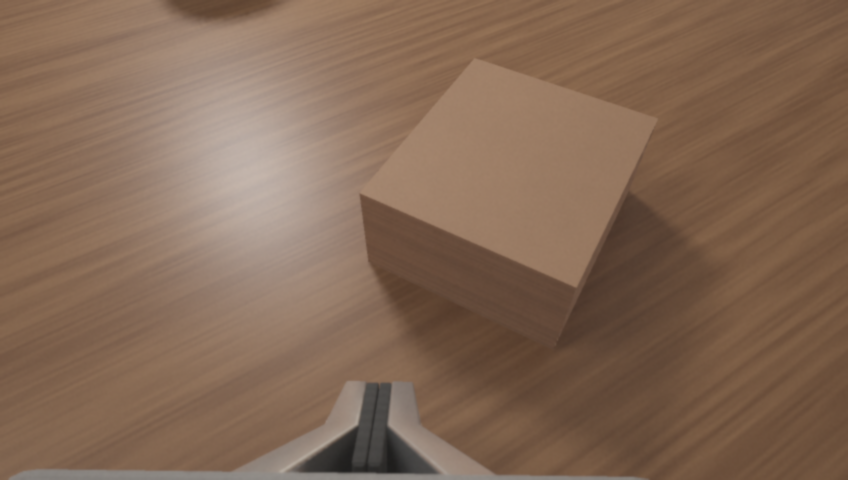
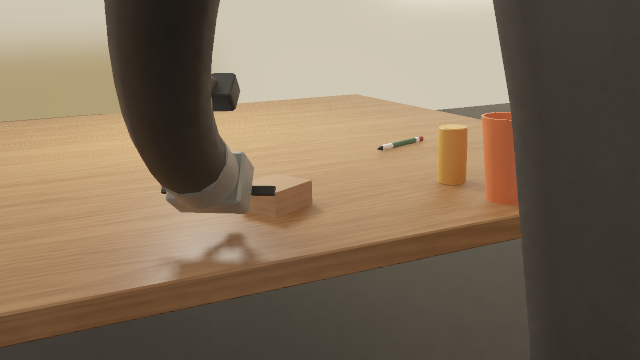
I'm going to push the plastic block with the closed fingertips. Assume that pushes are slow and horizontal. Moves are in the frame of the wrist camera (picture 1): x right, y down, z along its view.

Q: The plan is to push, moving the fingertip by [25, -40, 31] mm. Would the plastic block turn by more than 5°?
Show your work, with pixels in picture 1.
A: The push goes from [380, 406] to [481, 223].
In picture 1, it goes mostly up.
The center of mass is at [510, 191]. Projected to the push's height, it's at [514, 171].
The push's line passes through the center of mass.
Pushing up, through the center of mass, slides it with almost no turn.
Answer: No

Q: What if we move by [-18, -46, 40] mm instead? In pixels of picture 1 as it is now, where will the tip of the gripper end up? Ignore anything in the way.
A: [325, 203]

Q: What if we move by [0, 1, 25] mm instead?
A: [387, 383]
